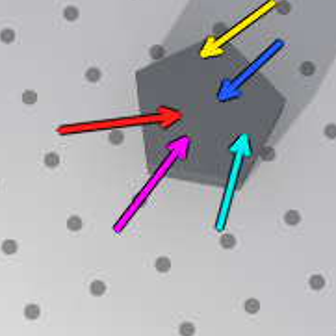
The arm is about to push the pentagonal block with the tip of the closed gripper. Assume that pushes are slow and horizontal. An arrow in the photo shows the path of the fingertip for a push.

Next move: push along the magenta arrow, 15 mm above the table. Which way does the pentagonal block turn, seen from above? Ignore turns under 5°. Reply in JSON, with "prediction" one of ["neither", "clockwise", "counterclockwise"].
{"prediction": "neither"}
